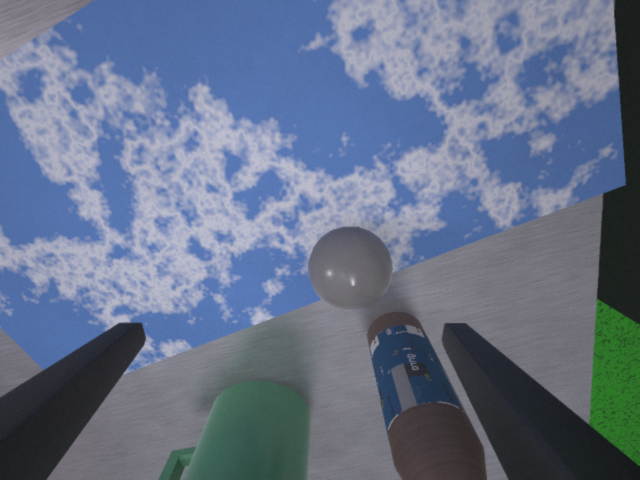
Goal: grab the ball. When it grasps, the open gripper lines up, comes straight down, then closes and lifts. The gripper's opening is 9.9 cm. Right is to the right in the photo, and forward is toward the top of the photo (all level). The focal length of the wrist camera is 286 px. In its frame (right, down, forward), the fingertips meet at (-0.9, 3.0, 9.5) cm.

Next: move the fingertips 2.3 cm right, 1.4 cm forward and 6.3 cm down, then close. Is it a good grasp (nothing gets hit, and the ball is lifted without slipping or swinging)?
No.
